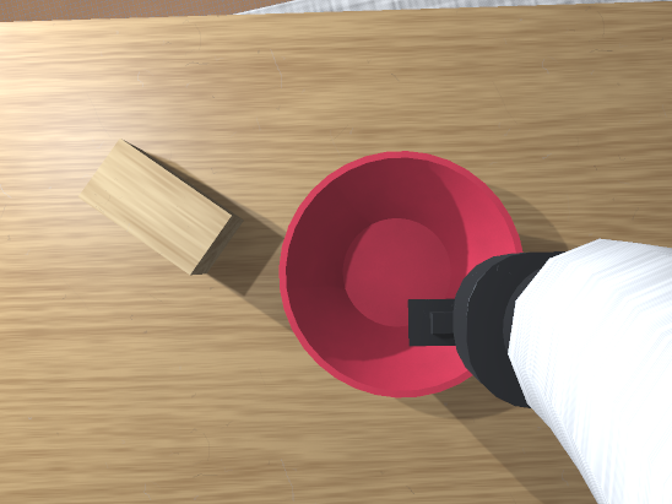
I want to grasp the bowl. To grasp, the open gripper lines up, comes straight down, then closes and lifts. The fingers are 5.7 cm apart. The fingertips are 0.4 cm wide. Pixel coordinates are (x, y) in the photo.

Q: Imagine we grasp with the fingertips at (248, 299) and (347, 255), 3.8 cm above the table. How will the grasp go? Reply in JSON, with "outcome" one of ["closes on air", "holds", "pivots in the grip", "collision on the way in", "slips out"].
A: {"outcome": "pivots in the grip"}
